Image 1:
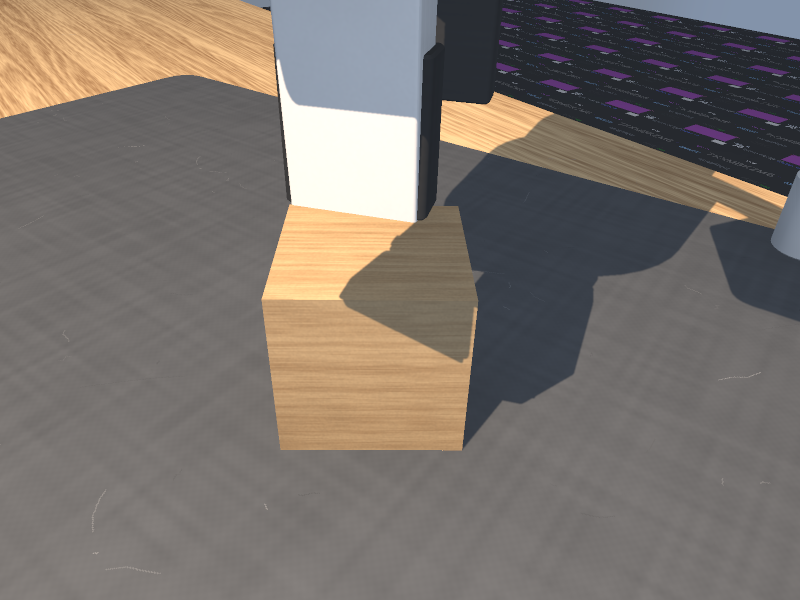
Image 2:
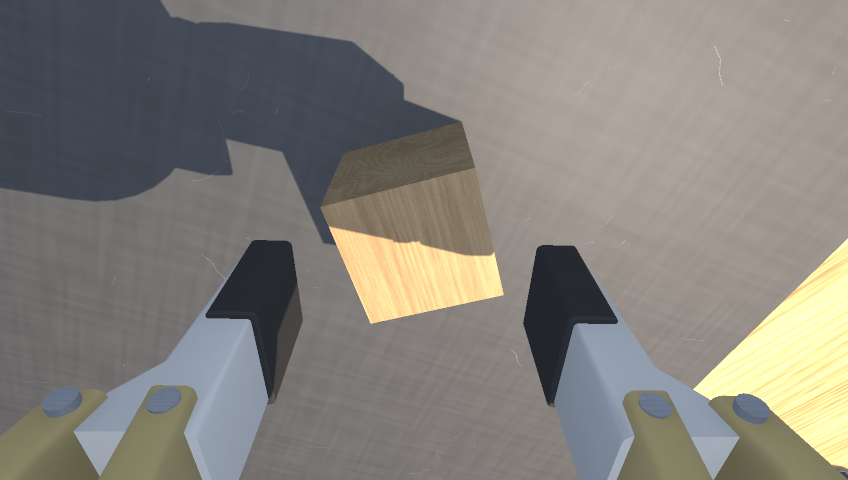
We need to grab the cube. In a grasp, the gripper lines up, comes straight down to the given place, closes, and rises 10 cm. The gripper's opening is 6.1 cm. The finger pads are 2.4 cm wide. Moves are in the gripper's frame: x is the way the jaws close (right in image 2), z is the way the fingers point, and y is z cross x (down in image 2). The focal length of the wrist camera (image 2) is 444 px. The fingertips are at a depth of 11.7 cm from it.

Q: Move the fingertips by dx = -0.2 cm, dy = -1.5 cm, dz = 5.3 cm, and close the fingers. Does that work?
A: Yes.
